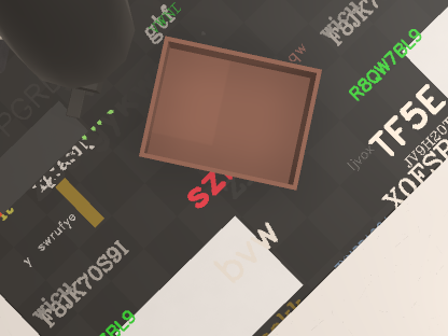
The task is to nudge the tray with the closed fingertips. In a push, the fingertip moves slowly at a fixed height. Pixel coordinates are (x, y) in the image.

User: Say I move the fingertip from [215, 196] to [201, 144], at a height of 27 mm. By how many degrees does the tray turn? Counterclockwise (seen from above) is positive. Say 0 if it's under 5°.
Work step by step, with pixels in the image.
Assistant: In the image, it goes mostly up.
The center of mass is at [229, 115].
The push's line passes left of the center of mass.
Pushing up, left of the center of mass, turns it clockwise.
Answer: -16
